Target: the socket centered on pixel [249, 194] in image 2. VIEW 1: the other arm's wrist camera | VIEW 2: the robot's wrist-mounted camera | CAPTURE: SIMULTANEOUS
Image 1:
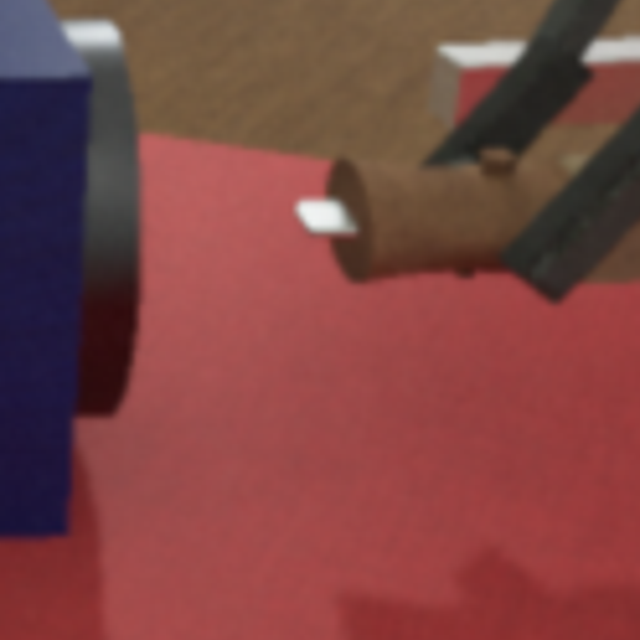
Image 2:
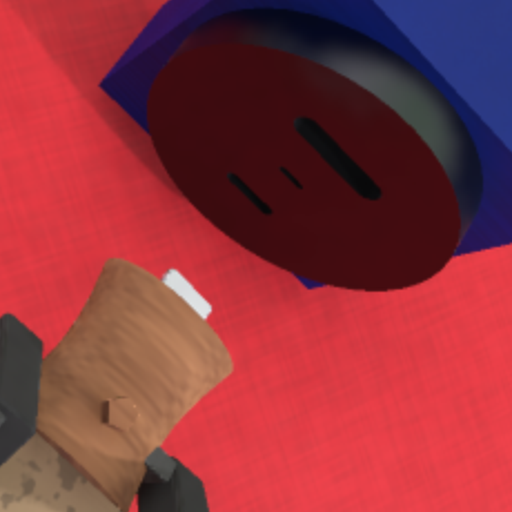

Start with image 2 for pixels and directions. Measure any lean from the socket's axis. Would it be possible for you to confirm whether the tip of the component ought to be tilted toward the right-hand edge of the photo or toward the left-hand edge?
It ought to be tilted toward the left-hand edge.
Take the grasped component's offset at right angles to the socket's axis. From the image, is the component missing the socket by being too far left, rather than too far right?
No
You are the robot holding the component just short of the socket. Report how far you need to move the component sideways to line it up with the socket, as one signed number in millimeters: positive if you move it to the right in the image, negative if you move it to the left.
-1 mm
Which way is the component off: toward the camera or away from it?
Toward the camera, 14 mm.
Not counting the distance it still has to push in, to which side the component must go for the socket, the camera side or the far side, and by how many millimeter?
To the far side, 14 mm.
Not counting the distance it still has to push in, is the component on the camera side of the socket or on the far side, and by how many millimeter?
On the camera side, 14 mm.
